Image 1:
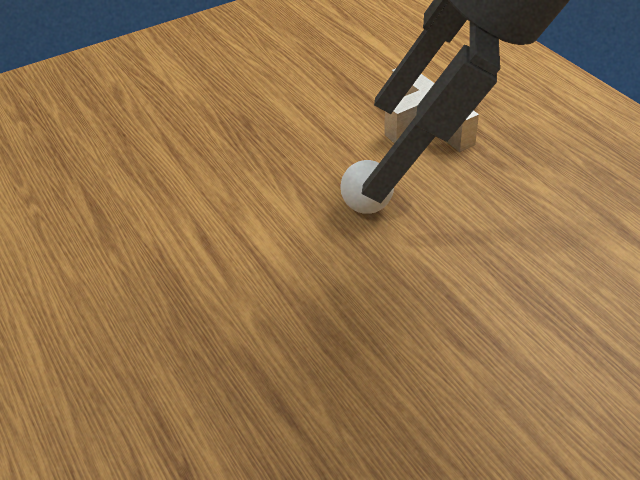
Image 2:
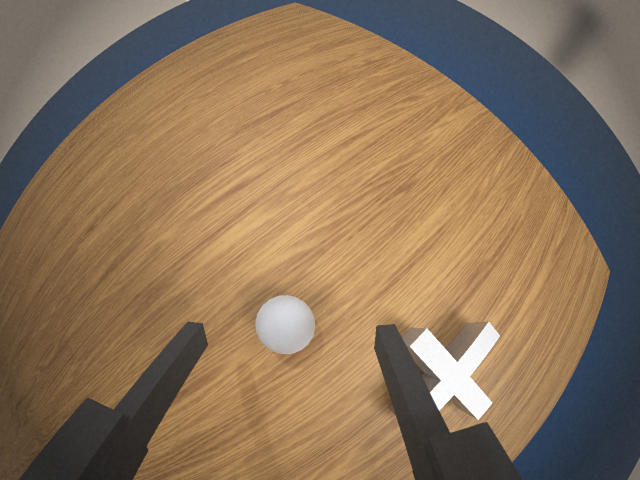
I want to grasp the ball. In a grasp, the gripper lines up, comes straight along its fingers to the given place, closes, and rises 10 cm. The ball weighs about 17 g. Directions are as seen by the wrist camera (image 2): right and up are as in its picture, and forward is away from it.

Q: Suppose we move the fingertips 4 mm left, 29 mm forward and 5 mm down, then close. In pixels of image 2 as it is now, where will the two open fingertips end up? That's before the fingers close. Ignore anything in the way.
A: (220, 325) and (359, 327)

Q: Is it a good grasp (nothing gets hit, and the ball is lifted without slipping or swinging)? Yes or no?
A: Yes
